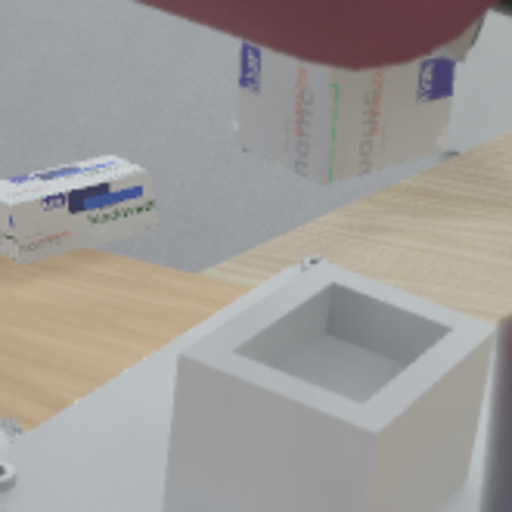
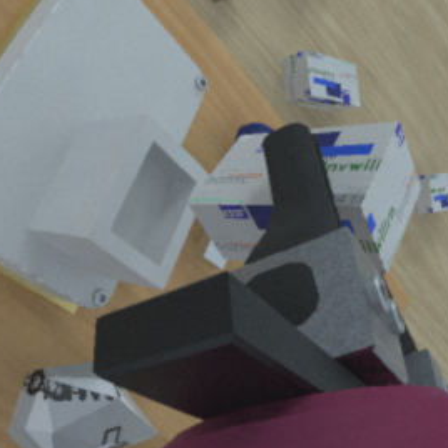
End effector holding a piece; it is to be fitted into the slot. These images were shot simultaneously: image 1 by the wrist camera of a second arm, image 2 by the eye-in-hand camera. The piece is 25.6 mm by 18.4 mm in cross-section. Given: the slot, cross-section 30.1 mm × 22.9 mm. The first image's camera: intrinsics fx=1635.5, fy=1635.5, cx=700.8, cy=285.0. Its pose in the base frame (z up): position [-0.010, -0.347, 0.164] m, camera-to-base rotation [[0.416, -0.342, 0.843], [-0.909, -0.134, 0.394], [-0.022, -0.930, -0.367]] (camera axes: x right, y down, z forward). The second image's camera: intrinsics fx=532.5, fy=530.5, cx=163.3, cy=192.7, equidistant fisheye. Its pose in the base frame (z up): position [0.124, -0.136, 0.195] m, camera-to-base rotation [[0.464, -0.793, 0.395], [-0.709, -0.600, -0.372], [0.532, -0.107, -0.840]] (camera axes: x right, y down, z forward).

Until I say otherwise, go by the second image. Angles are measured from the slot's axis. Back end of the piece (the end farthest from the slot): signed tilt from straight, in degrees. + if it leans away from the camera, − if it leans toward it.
-3°
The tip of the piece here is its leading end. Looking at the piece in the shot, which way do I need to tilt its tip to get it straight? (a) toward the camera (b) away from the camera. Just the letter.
a
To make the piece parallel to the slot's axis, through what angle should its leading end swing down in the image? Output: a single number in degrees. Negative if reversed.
-2
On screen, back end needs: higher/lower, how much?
Lower, 2°
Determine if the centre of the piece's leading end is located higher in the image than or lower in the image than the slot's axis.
higher
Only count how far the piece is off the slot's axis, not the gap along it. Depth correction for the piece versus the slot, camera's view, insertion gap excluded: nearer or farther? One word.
farther
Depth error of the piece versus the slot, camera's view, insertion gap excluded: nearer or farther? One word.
nearer
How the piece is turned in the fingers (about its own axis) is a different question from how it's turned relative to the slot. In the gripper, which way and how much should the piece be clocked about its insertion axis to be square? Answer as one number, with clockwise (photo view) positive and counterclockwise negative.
-16°
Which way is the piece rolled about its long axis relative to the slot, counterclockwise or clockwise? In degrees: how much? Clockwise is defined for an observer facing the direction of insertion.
clockwise, 16 deg
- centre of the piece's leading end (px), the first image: [343, 147]
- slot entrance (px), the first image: [347, 339]
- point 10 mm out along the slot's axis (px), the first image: [355, 284]
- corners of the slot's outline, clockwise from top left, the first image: [230, 351], [333, 281], [454, 328], [362, 404]
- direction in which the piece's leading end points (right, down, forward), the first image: [-0.17, 0.89, 0.42]
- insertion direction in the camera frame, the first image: [-0.23, 0.87, 0.43]
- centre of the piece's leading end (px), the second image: [232, 196]
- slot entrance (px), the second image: [156, 204]
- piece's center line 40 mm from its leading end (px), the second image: [380, 196]
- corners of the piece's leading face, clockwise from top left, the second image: [240, 135], [269, 189], [223, 258], [187, 203]
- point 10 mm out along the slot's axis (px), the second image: [181, 206]
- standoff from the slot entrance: 31.3 mm
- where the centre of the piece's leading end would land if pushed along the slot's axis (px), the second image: [145, 192]
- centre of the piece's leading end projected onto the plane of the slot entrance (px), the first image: [317, 325]
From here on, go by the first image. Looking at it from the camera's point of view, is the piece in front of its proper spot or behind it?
behind
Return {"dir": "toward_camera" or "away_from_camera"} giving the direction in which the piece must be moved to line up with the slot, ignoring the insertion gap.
{"dir": "toward_camera"}
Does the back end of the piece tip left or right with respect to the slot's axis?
left
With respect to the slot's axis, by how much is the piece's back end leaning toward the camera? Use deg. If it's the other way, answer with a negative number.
-2
